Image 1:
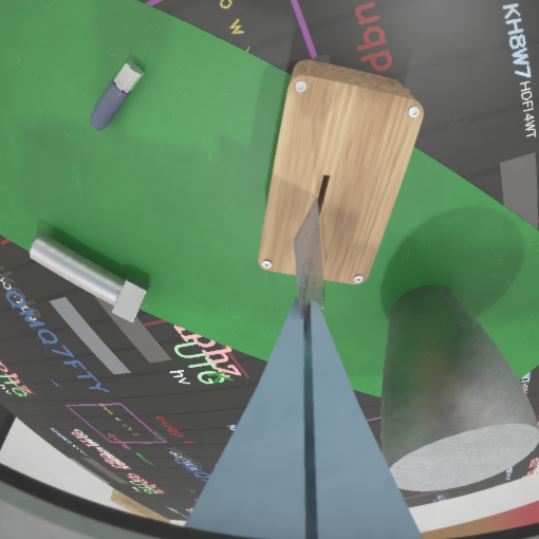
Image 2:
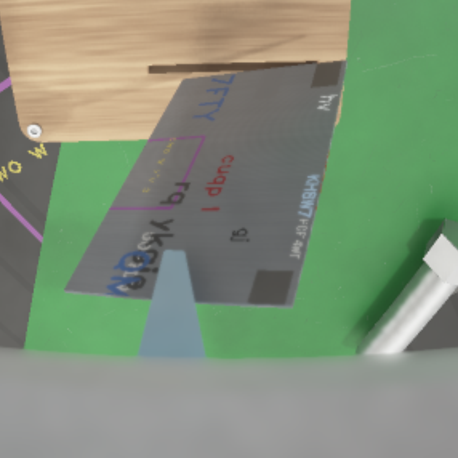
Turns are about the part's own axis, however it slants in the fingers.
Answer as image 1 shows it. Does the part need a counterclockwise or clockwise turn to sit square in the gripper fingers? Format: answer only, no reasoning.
Clockwise
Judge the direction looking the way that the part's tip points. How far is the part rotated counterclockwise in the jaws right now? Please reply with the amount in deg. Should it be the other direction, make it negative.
19
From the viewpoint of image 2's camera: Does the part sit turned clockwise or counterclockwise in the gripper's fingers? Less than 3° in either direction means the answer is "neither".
Counterclockwise
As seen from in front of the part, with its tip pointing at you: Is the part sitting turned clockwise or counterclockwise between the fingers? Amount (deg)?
19° clockwise
